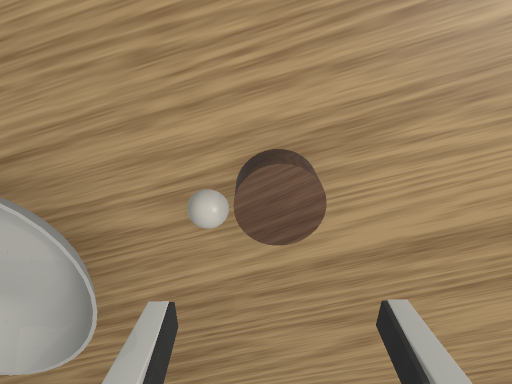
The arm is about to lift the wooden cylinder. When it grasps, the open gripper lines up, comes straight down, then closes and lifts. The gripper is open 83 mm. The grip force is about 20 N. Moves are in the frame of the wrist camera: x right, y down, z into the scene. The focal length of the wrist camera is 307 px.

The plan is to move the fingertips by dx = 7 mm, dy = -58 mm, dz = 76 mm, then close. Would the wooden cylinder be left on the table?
No.

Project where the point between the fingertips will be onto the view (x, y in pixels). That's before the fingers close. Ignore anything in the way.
(280, 179)

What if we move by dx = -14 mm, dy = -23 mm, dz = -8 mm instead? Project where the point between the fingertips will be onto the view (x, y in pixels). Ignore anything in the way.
(243, 262)

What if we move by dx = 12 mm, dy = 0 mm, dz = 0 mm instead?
(305, 313)

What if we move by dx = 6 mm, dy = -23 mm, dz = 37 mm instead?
(285, 242)
